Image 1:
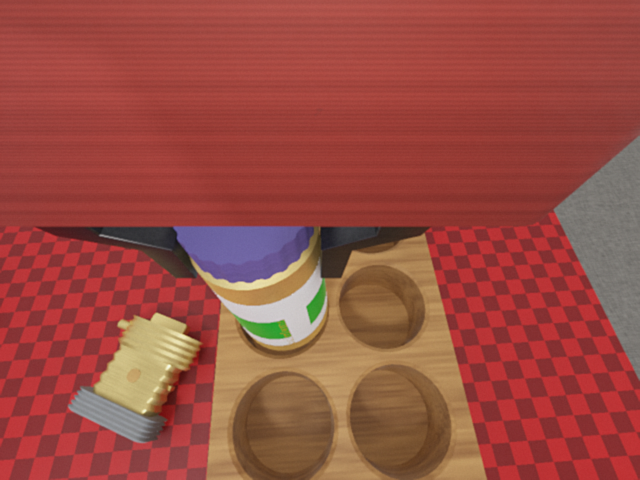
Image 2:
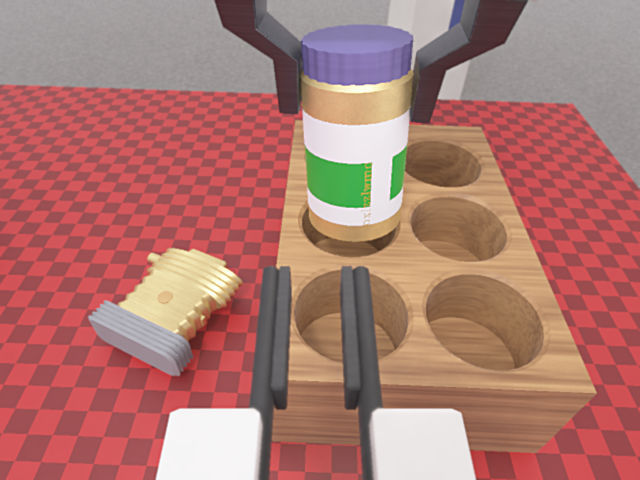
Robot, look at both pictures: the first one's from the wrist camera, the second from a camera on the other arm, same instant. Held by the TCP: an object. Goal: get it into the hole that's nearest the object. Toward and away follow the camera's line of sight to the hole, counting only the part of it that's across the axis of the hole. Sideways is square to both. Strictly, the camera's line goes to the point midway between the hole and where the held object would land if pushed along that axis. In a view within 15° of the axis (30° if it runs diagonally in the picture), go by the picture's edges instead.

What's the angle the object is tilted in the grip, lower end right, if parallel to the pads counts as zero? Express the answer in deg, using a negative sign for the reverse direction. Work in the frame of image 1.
4
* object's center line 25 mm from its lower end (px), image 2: (354, 175)
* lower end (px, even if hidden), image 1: (285, 308)
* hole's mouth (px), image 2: (349, 219)
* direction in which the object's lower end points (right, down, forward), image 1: [0.07, 0.55, 0.83]

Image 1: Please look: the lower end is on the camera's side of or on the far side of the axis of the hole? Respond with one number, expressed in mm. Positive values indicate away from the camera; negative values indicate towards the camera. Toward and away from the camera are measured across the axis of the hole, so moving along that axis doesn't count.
-1.6
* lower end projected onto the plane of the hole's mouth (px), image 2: (353, 221)

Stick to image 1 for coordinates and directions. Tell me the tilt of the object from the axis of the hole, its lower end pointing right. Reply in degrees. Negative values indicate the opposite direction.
2

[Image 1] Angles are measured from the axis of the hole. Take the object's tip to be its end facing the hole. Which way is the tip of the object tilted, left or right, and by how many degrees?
Right, 2 degrees
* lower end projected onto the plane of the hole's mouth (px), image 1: (286, 310)
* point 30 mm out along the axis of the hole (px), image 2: (353, 174)
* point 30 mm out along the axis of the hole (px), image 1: (276, 292)

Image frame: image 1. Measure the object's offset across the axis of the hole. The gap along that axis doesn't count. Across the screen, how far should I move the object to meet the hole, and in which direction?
2.1 mm to the left

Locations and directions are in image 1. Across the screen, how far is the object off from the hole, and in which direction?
2.1 mm to the right
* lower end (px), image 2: (354, 216)
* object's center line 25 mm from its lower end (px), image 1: (277, 289)
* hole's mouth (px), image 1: (282, 309)

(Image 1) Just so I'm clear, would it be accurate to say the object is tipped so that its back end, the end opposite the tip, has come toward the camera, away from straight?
No
